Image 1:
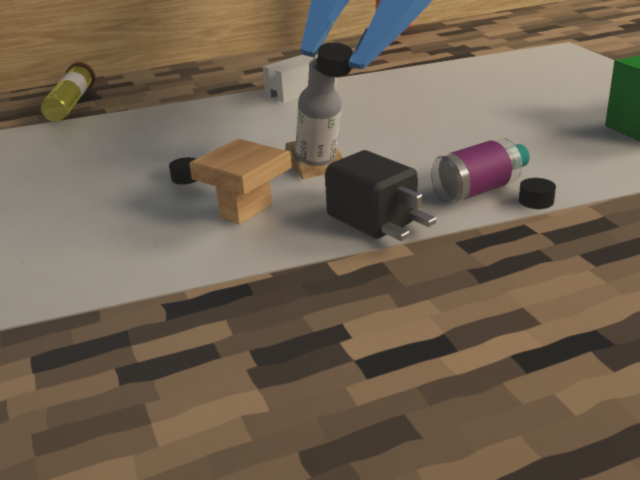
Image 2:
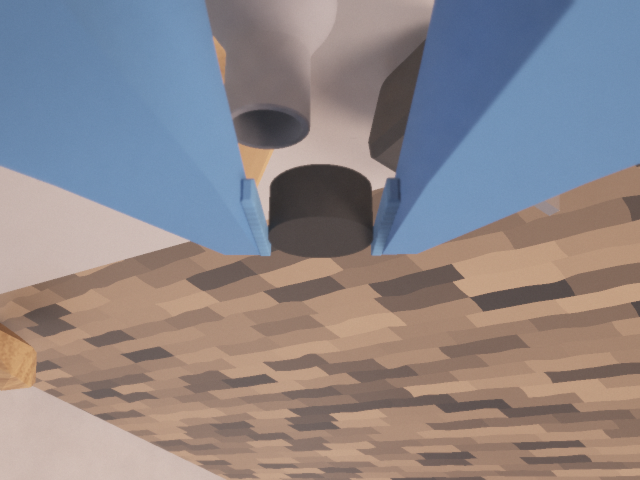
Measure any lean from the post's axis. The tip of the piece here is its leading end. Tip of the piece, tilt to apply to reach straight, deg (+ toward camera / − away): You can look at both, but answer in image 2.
2°

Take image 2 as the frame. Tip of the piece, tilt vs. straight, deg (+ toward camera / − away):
-2°

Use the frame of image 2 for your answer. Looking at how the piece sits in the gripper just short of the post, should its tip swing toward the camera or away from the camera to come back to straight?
Its tip should swing 2° toward the camera.

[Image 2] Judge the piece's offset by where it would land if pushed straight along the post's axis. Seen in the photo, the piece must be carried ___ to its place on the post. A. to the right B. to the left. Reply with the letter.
B

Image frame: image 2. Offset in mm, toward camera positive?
-10.9 mm

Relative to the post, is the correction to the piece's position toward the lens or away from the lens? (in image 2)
Toward the lens

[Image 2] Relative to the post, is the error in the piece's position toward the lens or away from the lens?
Away from the lens
